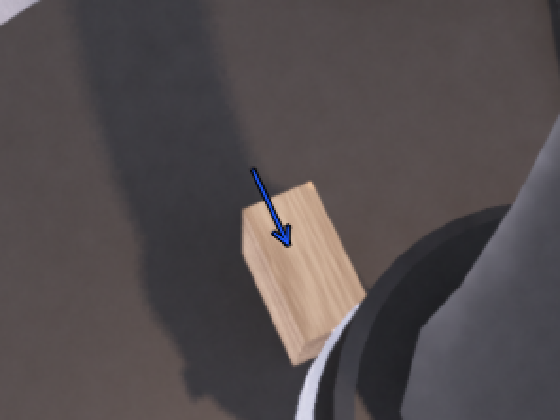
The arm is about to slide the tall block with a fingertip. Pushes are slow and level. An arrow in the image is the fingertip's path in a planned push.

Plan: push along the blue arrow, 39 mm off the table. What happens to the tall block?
It slides along with almost no turn.
